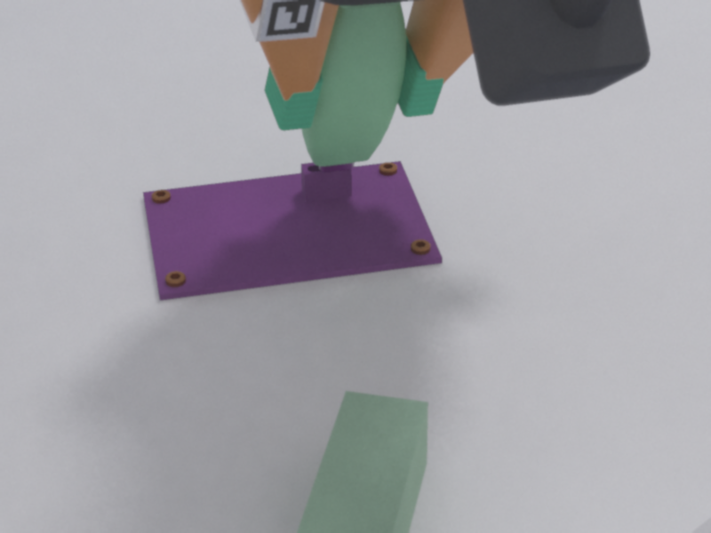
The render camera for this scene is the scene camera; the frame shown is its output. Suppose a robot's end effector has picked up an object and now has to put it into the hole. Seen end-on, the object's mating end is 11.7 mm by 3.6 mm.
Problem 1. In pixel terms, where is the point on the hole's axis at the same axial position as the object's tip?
(325, 164)

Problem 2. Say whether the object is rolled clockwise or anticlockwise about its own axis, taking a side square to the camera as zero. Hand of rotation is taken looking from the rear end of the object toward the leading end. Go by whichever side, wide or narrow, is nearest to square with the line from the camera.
anticlockwise

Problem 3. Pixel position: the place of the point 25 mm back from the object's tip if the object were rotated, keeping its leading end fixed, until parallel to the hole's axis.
(334, 97)

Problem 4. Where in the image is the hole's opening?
(326, 166)

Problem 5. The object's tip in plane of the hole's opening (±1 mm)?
yes

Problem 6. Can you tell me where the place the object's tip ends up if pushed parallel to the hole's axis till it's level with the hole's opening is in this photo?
(336, 170)

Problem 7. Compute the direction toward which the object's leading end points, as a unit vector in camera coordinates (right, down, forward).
[-0.14, 0.72, 0.68]

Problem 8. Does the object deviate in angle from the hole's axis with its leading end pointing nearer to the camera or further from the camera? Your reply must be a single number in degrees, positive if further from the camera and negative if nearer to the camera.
+7

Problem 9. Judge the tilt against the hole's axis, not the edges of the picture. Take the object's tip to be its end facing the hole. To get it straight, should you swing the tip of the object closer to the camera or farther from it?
closer

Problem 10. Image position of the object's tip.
(336, 167)

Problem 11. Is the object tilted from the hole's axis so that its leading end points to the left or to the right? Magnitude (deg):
9° left

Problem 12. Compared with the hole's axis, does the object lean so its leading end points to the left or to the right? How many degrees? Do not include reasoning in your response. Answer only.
9° left

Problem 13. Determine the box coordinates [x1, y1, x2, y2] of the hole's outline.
[307, 161, 344, 171]
